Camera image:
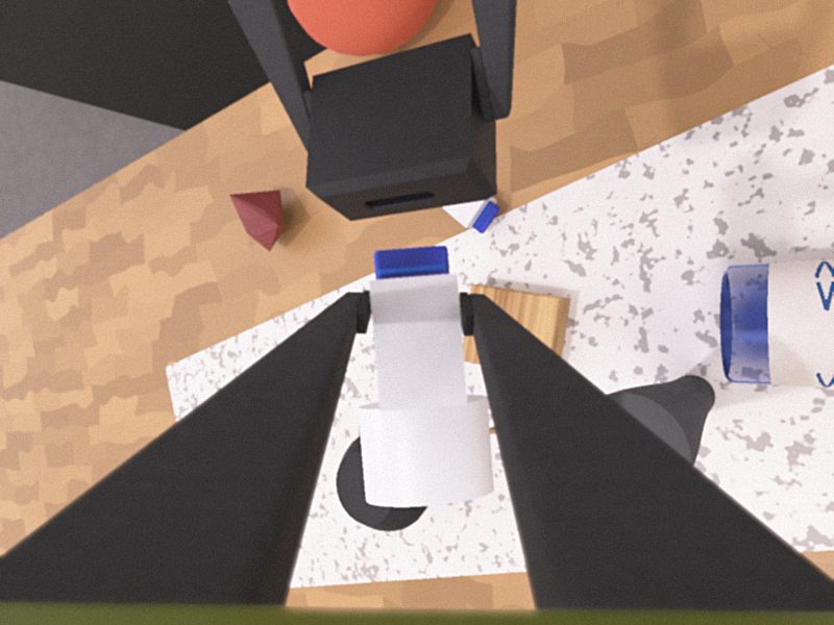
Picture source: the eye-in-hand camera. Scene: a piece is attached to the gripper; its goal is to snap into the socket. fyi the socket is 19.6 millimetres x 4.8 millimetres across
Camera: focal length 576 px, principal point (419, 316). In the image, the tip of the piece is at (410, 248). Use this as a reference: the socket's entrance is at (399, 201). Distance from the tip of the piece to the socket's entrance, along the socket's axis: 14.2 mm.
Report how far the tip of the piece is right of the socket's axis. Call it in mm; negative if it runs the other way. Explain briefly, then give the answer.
Tip at (410, 248), socket at (399, 201)
Gap along the axis ≈ 14.2 mm
Pushed straight in, it lands at (411, 196)
Its miss has a component of 12.1 px right
Scale that way ≈ 3.79 px/mm
Offset = 12.1 / 3.79 = 3.2 mm
So: 3.2

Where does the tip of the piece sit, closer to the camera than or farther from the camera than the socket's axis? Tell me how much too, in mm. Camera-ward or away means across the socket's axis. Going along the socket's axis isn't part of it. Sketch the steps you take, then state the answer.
Tip at (410, 248), socket at (399, 201)
Gap along the axis ≈ 14.2 mm
Pushed straight in, it lands at (411, 196)
Its miss has a component of 4.7 px closer to the camera
Scale that way ≈ 1.58 px/mm
Offset = 4.7 / 1.58 = 3.0 mm
So: closer, 3.0 mm

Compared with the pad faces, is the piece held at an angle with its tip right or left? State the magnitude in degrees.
left, 6°

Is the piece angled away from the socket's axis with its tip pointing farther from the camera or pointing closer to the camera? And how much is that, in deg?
closer, 16°

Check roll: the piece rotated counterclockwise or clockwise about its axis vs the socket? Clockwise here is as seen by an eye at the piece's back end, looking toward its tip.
clockwise

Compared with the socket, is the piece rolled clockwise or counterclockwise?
clockwise

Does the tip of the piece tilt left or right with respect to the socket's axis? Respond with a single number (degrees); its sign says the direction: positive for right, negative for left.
-6

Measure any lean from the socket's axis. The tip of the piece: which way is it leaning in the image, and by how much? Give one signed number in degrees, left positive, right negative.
6°

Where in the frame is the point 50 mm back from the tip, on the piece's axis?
(426, 440)

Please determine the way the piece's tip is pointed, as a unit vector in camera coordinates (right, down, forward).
[-0.08, -1.00, -0.05]

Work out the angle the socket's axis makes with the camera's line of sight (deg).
66°

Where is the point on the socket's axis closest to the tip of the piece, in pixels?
(398, 251)

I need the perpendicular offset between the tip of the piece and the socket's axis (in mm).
4.4 mm
